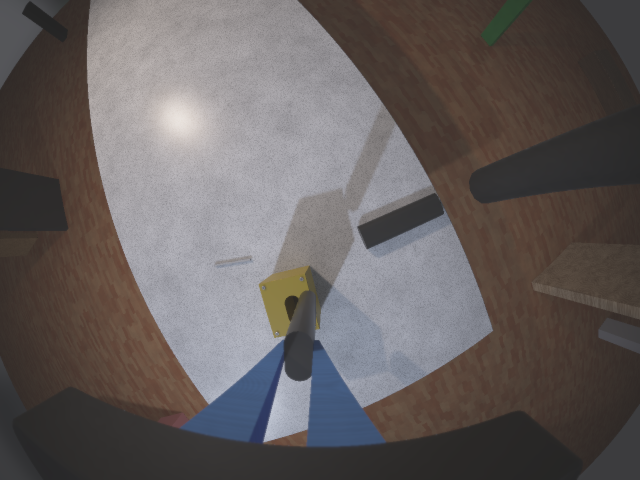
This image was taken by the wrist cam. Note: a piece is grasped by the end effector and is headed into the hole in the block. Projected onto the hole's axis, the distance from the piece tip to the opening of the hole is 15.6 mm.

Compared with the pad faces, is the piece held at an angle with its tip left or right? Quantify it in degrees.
0 degrees
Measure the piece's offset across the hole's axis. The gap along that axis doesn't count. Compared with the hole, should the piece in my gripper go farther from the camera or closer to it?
It should go farther from the camera.
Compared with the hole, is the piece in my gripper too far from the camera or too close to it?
It's too close to the camera.
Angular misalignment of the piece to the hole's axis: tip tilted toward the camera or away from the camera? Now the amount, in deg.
Away, 1 degree
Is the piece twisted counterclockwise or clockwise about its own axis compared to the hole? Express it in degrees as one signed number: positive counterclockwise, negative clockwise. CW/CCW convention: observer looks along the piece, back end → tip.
-14
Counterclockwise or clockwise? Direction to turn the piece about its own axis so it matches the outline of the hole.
Counterclockwise
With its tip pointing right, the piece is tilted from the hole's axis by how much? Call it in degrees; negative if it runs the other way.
-1
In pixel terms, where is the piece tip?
(307, 306)
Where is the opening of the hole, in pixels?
(294, 310)
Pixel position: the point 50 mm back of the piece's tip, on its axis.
(305, 319)
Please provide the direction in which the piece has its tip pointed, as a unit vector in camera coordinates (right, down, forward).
[0.00, 0.00, 1.00]
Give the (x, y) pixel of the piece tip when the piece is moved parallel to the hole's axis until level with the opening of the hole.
(308, 302)
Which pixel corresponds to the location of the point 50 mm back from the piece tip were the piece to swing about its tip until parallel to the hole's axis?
(304, 320)
